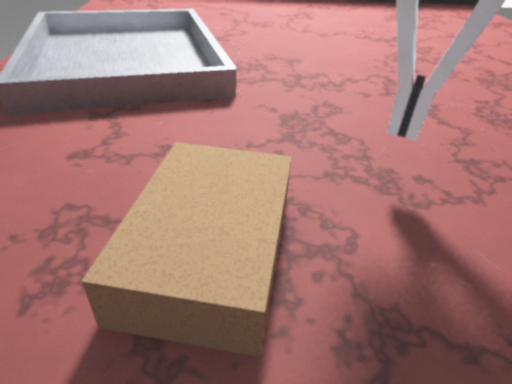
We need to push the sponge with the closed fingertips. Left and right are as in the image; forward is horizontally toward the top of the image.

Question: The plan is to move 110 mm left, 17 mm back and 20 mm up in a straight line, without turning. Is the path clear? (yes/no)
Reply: yes
